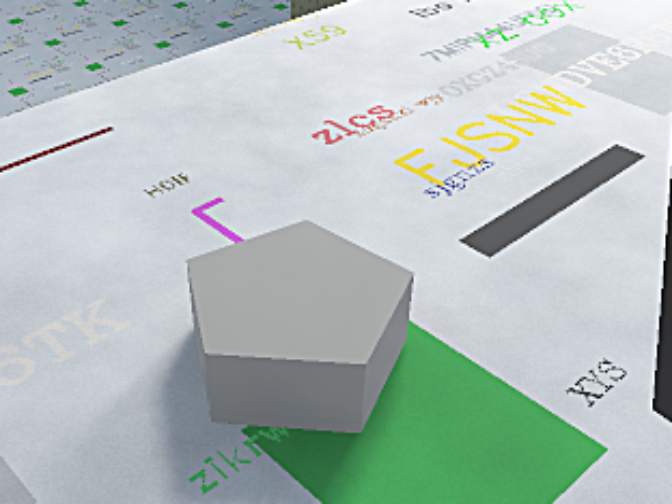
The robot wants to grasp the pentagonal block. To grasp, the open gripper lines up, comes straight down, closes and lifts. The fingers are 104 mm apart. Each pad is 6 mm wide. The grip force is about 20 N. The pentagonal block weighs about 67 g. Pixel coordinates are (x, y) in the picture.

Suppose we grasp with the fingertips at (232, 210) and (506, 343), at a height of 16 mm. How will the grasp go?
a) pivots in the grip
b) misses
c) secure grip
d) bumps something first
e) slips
c
